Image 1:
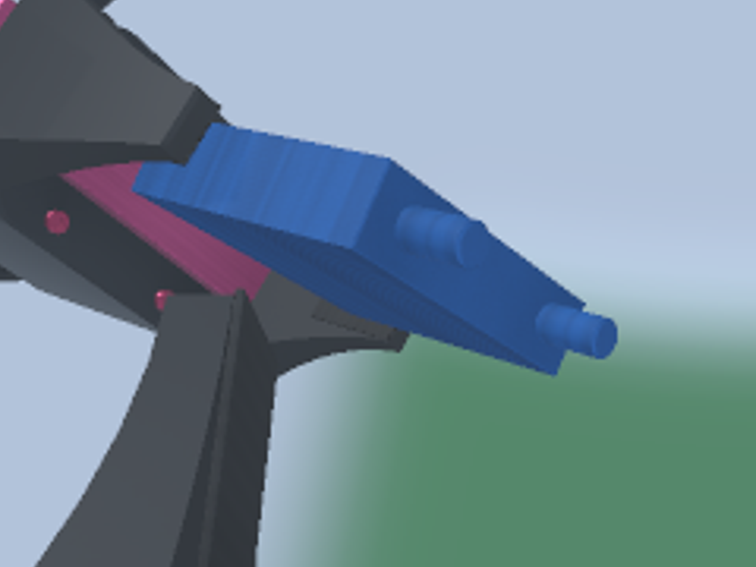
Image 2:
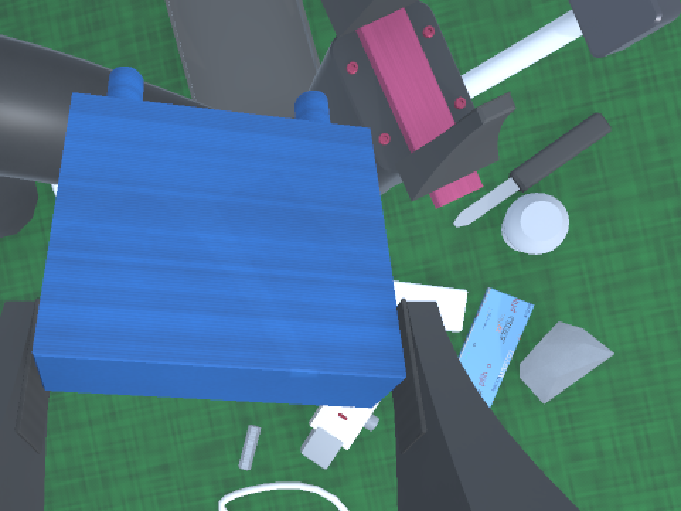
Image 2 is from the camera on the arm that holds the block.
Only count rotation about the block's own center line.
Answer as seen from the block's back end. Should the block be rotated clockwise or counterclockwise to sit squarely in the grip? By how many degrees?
Counterclockwise, 9°
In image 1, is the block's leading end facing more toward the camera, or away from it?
Toward
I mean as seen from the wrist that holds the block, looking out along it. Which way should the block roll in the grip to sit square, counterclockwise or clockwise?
Counterclockwise
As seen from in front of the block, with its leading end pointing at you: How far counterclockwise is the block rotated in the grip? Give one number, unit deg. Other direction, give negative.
+9
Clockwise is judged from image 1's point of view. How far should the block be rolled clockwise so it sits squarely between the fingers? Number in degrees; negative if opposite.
+9
